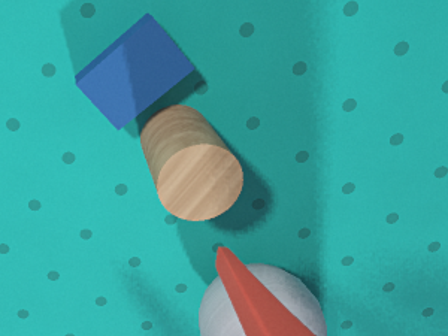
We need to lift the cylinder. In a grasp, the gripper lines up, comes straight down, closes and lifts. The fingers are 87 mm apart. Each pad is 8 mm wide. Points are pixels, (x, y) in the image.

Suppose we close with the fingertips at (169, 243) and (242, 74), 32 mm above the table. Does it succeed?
Yes.
